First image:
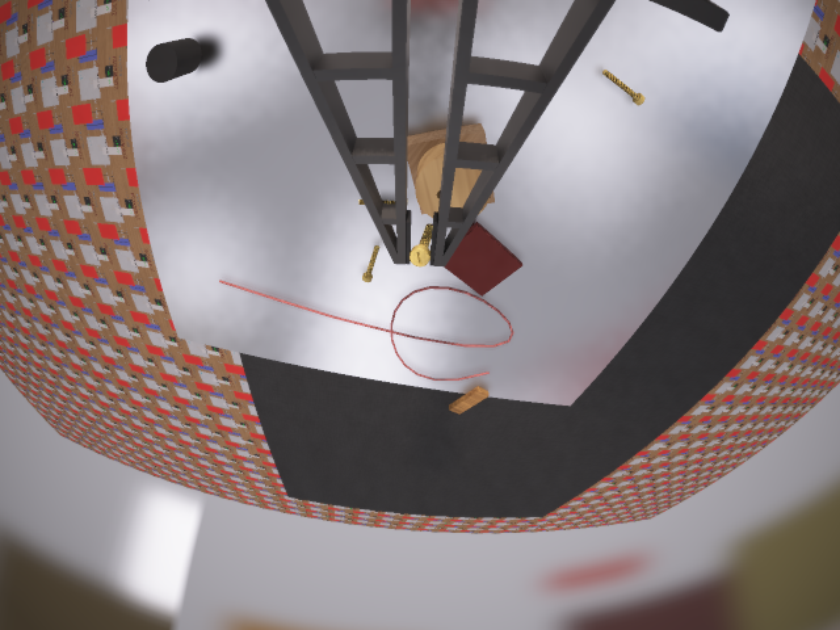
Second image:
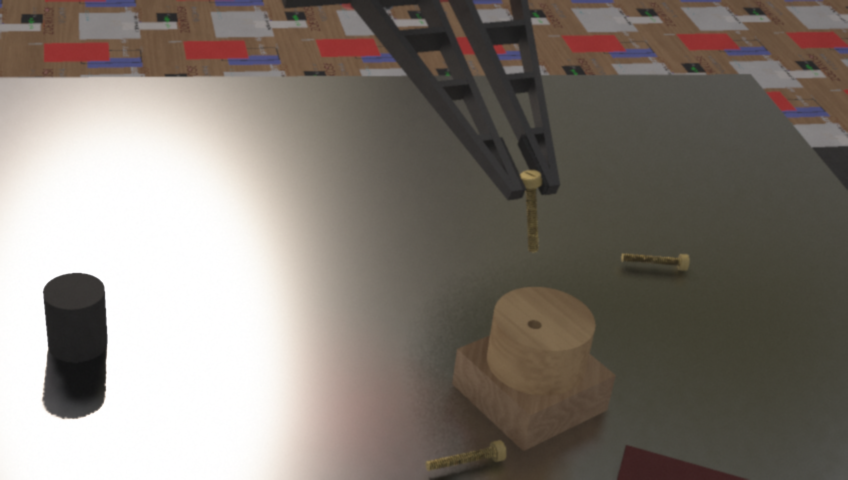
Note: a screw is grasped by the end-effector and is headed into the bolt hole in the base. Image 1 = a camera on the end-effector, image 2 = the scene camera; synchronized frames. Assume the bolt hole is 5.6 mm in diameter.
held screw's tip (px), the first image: (430, 227)
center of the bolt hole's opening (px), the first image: (442, 194)
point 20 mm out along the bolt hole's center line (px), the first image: (442, 212)
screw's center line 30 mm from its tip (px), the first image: (419, 256)
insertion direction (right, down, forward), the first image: [0.02, -0.68, 0.73]
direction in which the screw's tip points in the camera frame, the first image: [0.14, -0.56, 0.82]
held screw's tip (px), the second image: (533, 250)
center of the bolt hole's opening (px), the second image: (534, 324)
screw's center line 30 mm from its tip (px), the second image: (530, 177)
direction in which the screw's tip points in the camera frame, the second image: [0.08, 0.87, 0.49]
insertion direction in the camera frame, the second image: [-0.10, 0.82, 0.57]
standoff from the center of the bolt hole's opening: 36.0 mm
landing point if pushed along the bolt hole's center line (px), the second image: (519, 325)
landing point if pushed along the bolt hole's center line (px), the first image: (430, 192)
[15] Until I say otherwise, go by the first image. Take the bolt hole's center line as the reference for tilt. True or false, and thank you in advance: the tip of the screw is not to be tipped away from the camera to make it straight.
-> True
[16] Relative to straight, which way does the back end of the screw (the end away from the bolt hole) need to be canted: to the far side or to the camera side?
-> Far side
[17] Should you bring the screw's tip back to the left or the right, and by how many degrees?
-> The left, 6°
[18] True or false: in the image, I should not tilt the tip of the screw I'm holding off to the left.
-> False
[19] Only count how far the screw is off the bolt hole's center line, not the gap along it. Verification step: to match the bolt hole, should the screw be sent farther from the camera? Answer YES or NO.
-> YES
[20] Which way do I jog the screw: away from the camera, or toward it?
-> away
